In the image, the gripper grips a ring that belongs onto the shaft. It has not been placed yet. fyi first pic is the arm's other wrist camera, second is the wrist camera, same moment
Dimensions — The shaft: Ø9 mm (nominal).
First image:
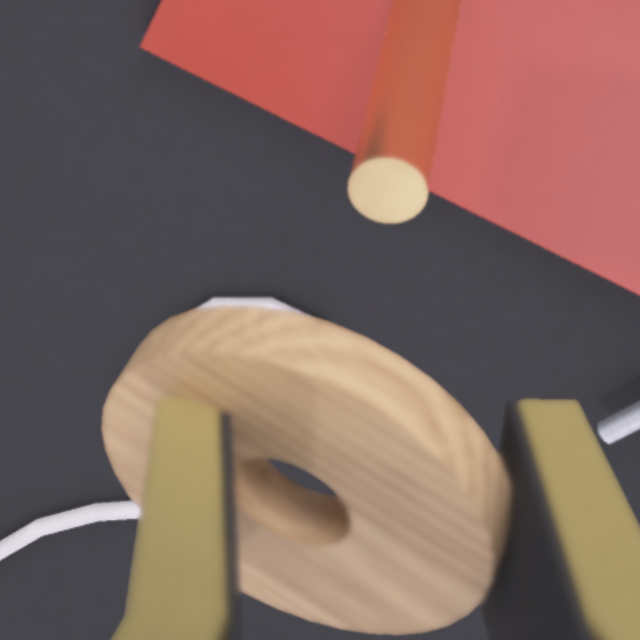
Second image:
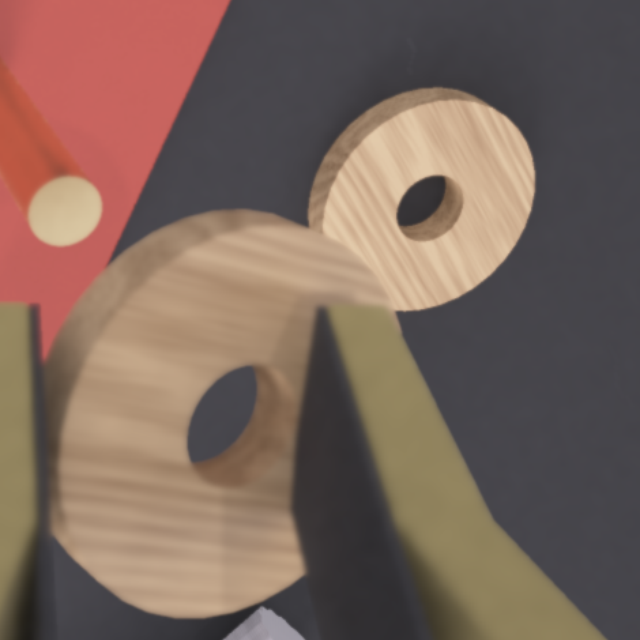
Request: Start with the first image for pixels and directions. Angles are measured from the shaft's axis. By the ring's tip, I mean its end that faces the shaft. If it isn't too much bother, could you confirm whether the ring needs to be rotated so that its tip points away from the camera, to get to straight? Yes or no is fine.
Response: Yes
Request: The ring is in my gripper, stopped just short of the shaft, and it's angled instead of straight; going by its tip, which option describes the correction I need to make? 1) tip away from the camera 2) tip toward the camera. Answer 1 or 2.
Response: 1
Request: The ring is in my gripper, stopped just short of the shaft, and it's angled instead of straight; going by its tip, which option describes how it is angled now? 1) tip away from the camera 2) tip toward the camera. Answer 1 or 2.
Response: 2
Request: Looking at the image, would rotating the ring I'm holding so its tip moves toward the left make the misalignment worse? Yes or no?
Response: No
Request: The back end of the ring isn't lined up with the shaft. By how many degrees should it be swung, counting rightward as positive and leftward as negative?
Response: +12°
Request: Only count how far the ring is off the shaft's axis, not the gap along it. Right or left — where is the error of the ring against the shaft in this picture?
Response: Left
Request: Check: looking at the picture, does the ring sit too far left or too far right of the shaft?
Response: Too far left
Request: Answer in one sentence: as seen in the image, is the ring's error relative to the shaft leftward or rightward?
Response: Its error is leftward.
